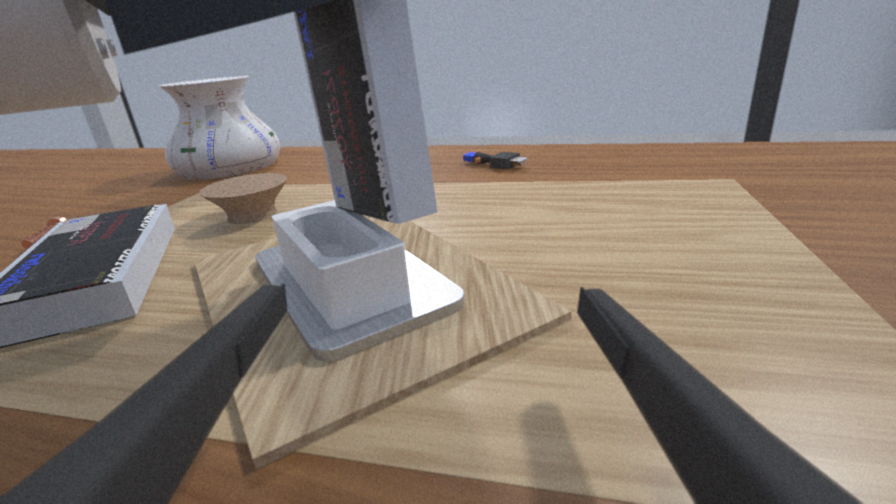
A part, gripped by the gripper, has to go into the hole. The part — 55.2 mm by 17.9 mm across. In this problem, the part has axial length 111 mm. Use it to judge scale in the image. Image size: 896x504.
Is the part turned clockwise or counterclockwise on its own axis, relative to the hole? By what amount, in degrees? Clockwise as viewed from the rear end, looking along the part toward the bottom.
counterclockwise, 4 degrees
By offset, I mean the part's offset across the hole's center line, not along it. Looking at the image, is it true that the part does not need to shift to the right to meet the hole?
Yes
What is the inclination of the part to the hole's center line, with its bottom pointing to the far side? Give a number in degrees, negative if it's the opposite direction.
-7
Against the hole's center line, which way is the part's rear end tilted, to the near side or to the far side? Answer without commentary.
far side
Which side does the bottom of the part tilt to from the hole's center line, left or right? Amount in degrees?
right, 2 degrees
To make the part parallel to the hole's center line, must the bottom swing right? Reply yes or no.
no
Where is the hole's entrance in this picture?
(331, 228)
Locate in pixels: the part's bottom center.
(381, 209)
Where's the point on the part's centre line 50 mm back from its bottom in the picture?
(355, 73)
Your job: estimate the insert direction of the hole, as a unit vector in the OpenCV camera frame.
[0.08, 0.90, 0.42]
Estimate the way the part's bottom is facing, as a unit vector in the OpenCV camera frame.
[0.14, 0.94, 0.32]
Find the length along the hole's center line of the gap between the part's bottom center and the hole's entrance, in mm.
3.5 mm
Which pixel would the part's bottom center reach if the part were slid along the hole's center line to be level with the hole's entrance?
(382, 217)
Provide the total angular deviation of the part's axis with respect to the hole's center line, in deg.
7 degrees
